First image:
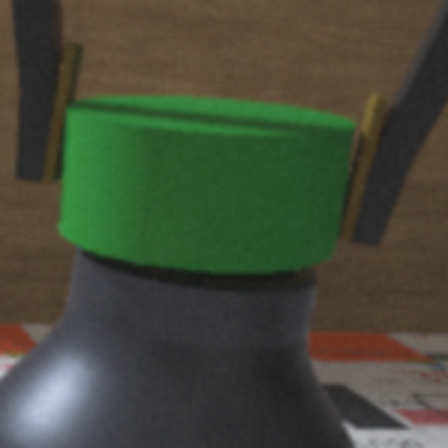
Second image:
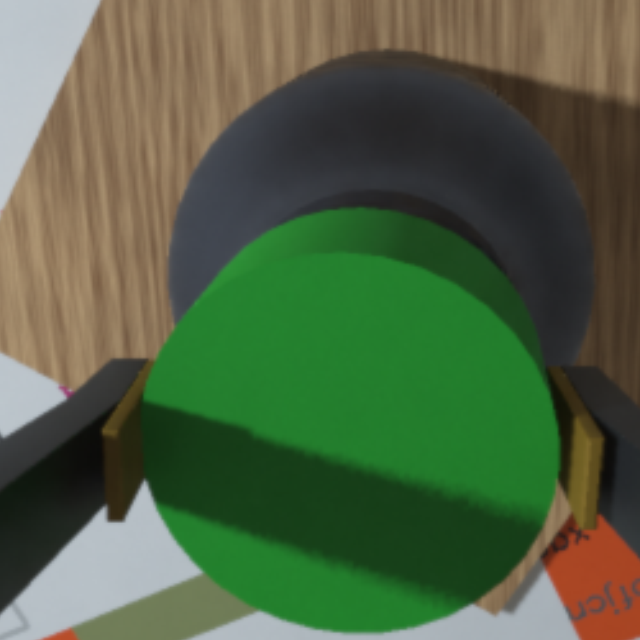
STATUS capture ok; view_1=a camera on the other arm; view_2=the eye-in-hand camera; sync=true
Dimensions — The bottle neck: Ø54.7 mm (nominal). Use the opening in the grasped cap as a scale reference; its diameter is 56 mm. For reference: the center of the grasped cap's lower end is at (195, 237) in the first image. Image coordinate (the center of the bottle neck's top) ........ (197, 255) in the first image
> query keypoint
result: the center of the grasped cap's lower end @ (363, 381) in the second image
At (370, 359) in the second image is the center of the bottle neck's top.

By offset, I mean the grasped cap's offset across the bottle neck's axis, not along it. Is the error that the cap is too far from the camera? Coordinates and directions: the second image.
Yes
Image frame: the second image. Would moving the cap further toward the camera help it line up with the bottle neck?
Yes
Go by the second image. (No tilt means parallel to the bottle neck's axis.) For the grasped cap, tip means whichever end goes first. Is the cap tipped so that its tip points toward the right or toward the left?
Its tip points toward the right.
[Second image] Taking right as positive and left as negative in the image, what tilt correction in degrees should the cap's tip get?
-3°
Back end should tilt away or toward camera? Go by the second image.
toward
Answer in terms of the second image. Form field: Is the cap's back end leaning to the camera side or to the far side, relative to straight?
The back end leans 2° to the far side.
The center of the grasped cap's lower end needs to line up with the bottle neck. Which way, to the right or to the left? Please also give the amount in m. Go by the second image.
0.0009 m right
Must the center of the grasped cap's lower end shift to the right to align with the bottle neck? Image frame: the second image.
yes
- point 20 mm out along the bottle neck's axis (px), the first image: (212, 164)
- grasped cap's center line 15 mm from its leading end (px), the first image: (202, 168)
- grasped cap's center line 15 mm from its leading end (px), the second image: (353, 420)
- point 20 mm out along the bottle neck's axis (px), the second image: (365, 405)
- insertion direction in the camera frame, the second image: [0.05, -0.27, 0.96]
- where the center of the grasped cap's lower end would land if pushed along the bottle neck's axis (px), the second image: (364, 372)
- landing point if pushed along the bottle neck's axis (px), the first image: (191, 256)
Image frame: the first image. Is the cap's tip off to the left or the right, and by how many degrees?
The right, 3°
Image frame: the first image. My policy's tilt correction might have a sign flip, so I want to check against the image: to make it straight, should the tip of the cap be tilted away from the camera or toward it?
The tip should be tilted toward the camera.
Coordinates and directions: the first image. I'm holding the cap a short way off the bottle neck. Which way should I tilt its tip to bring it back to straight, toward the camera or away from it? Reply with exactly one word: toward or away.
toward
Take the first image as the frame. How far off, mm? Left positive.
1.1 mm
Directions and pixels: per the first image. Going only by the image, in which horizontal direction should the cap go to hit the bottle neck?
Rightward
